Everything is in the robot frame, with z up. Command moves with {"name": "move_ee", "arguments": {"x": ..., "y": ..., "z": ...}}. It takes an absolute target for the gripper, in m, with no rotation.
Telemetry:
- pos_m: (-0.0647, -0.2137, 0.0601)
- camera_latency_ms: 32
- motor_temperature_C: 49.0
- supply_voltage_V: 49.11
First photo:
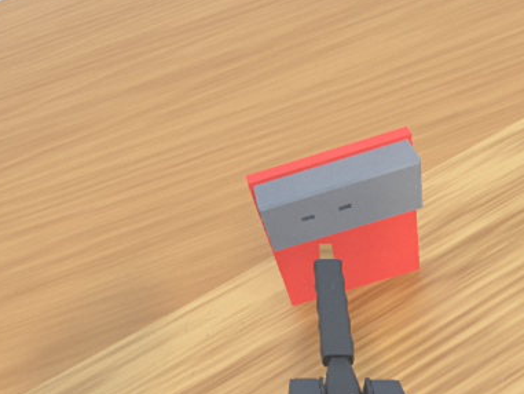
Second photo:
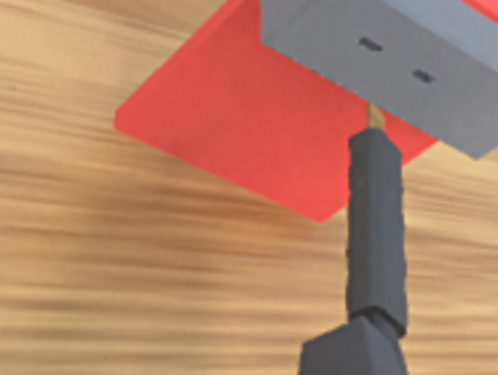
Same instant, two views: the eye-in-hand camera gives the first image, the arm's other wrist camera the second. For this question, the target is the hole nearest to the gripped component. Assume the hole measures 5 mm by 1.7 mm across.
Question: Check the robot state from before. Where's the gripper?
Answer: (-0.0647, -0.2137, 0.0601)
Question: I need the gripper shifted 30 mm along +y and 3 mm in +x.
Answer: {"name": "move_ee", "arguments": {"x": -0.0617, "y": -0.1837, "z": 0.0601}}
